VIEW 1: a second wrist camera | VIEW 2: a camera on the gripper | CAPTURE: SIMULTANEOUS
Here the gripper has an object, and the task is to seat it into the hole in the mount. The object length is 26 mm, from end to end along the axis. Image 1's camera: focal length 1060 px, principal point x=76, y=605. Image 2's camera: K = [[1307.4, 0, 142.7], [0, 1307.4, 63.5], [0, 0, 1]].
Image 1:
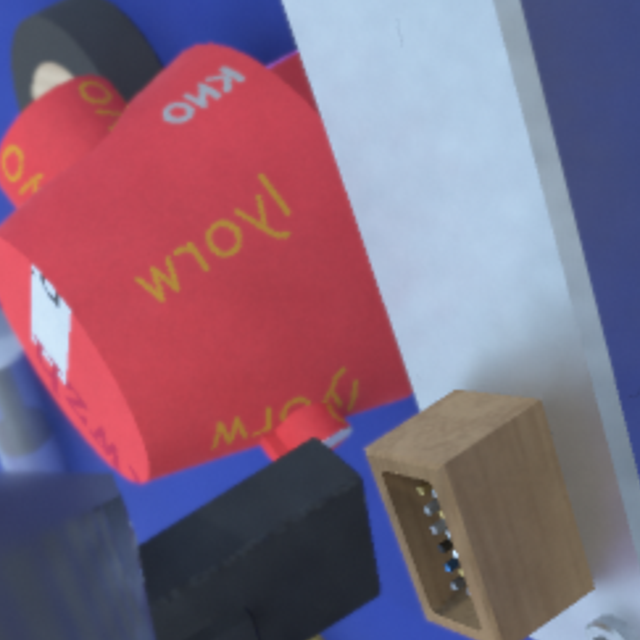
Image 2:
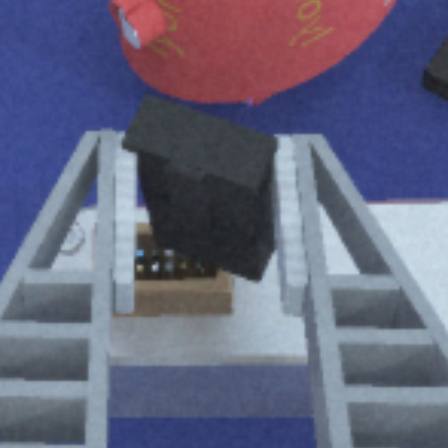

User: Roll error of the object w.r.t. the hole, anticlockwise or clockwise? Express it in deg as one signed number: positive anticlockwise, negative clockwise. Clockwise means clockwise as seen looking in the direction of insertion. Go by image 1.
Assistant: -24

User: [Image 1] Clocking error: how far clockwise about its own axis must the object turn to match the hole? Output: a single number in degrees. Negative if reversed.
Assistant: -24

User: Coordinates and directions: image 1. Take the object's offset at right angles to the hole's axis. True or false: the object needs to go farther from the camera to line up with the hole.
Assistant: True

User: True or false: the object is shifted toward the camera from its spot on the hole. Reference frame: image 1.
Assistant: True

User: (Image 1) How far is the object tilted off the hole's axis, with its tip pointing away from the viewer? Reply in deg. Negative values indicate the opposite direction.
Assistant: -7

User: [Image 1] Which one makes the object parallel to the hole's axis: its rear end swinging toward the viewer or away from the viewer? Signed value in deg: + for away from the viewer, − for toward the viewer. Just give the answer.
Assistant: -7

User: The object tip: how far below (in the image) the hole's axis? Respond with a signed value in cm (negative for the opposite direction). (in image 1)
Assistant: -0.61

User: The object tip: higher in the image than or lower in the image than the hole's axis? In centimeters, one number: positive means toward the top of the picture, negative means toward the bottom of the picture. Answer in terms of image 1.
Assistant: 0.61

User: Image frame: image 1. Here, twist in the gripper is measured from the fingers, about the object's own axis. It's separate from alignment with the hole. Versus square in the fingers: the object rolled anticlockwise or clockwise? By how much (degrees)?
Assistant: 25° clockwise

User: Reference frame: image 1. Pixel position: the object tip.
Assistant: x=350, y=517

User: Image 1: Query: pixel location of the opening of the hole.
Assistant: x=431, y=551

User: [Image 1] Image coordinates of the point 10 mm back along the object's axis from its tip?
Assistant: x=247, y=582

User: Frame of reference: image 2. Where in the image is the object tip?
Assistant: x=215, y=243

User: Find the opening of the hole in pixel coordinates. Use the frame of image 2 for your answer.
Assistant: x=161, y=255

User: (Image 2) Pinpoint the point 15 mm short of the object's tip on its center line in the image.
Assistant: x=206, y=188

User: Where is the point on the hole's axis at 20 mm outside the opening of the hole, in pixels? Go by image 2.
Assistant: x=149, y=200

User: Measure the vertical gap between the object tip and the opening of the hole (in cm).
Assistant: 0.64

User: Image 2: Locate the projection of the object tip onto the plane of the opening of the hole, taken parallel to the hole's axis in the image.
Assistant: x=217, y=260

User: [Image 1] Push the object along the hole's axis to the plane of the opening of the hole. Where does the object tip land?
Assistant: x=410, y=477

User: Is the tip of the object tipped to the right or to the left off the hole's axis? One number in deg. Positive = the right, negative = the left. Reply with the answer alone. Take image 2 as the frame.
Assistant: 1

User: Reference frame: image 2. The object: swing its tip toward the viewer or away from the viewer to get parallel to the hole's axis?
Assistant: Away

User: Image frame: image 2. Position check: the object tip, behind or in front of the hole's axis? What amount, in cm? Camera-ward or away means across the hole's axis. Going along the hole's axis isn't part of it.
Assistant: 0.18 cm in front
